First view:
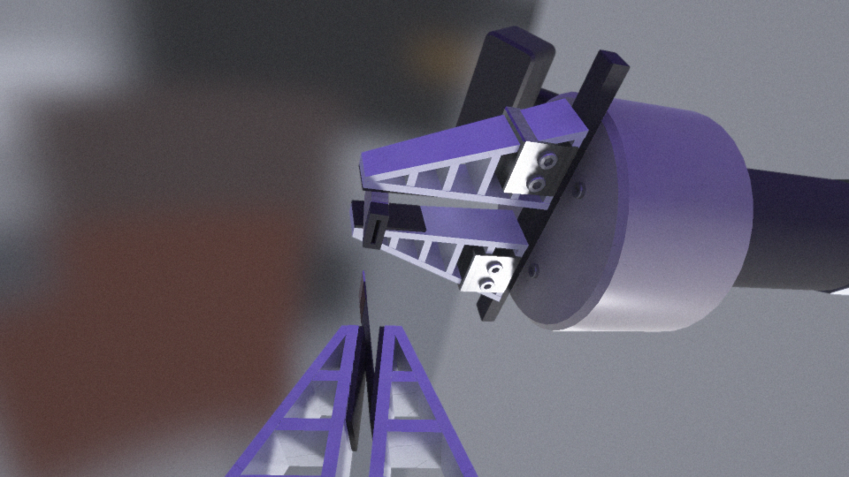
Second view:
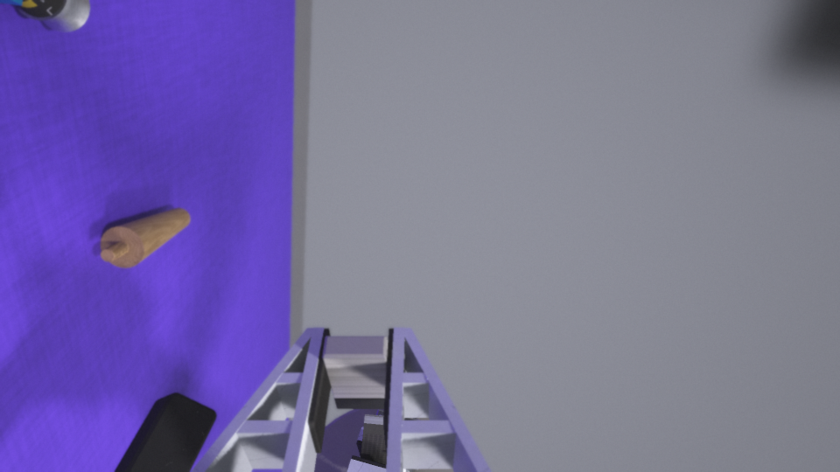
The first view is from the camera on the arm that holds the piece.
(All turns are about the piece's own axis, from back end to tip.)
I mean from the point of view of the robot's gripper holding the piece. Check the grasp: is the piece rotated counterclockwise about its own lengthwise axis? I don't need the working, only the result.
No
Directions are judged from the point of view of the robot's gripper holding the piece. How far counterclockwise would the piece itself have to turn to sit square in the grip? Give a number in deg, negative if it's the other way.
11
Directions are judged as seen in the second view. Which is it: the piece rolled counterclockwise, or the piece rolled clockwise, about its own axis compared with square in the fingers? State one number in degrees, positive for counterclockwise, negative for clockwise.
11
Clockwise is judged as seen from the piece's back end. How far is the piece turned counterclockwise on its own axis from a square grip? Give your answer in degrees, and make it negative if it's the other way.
-11
